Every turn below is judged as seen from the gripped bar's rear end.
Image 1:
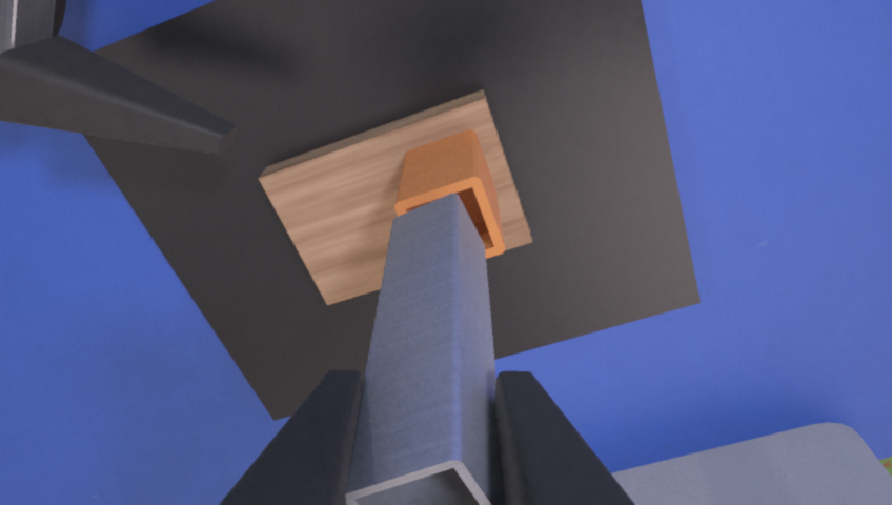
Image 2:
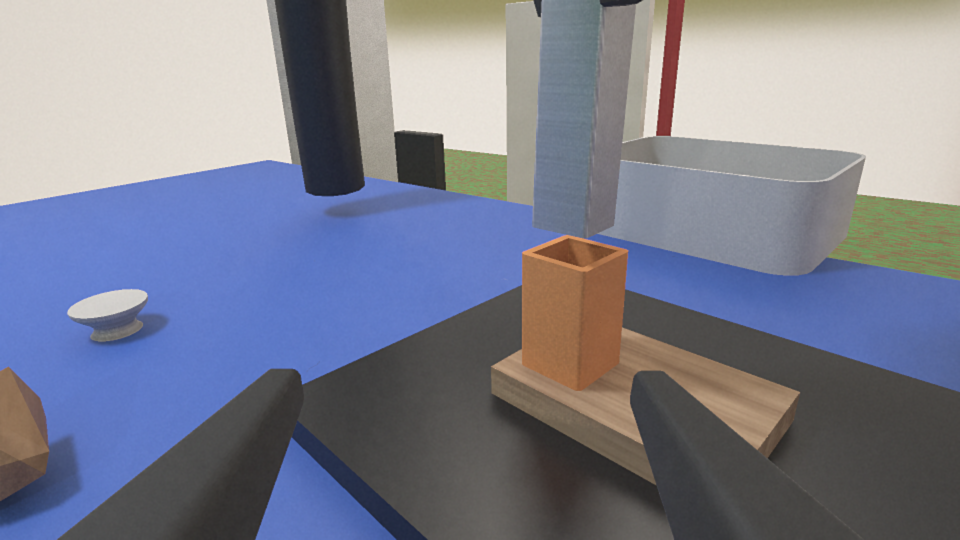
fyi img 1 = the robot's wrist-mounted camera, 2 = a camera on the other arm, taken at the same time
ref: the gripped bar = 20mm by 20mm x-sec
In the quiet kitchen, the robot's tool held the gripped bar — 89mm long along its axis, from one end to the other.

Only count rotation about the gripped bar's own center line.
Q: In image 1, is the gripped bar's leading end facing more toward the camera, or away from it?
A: Away
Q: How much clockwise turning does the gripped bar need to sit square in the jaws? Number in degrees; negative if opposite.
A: 27.0
